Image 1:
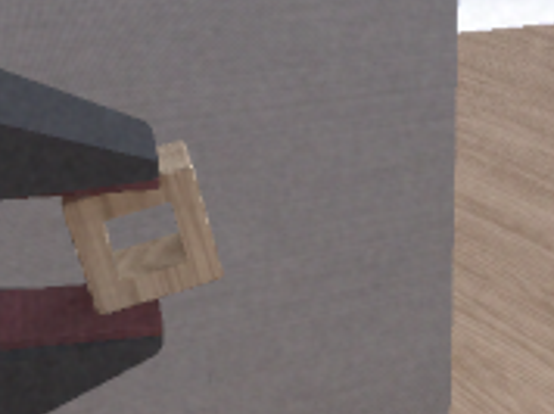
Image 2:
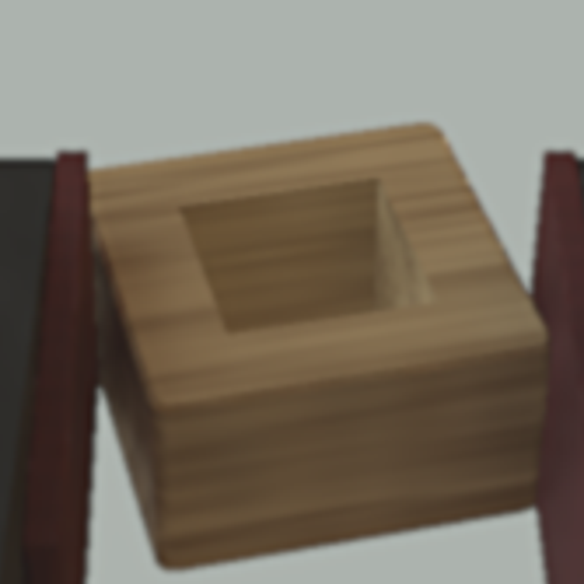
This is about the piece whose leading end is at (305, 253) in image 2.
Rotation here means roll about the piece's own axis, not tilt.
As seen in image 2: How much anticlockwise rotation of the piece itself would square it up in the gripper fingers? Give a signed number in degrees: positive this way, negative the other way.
-14
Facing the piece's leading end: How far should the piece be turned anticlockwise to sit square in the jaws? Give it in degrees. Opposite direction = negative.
-14
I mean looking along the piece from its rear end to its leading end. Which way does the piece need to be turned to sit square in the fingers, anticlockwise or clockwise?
anticlockwise
